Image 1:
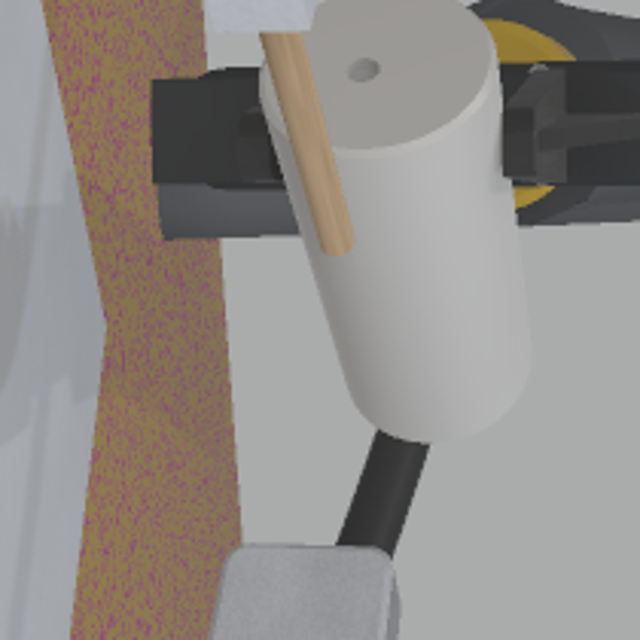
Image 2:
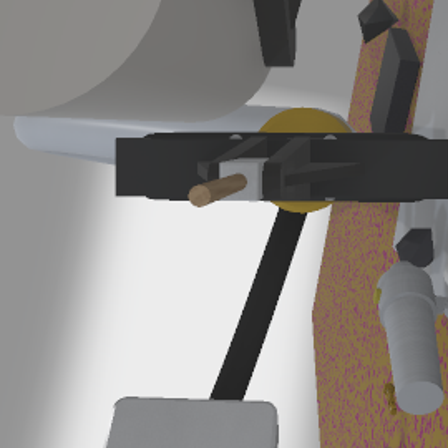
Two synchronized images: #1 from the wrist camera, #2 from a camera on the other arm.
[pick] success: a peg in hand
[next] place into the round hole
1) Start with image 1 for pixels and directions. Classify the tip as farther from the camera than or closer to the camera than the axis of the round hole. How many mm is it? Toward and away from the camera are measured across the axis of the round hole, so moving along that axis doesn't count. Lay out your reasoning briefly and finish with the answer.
Image 1: tip at [337, 242], round hole at [363, 70]
Image 2: tip at [199, 196], round hole at [202, 43]
Let g be the gap along the axis, d the offset away from image 1's camera, and s the offset to the right in image 1
s ≈ -8.4 mm
In image 1 it looks -20.1 mm out along the axis: 0.71 g + 0.7 d + 0.02 s = -20.1
In image 2 it looks 27.0 mm across the axis (down is positive): -0.99 d + 0.14 s = 27.0
Solving: g = 0.0 mm, d = -28.5 mm
Answer: 28.5 mm closer
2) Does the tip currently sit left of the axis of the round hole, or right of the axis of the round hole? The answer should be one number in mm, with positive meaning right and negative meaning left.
-8.4
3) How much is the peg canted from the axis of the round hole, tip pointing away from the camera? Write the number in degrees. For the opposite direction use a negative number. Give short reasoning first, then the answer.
Tip at [337, 242]
30 mm back along its center line: [291, 73]
If it were straight, that would be at [291, 73]
The difference has a component of 0.0 px farther from the camera
At about 6.47 px/mm, that's 0.0 / 6.47 = 0.0 mm
Its tail end leans asin(0.0 / 30) = 0° that way
Answer: 0
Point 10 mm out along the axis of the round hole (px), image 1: [351, 17]
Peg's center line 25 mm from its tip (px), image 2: [225, 186]
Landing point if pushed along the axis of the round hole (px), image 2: [199, 196]
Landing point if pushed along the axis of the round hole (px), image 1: [337, 242]
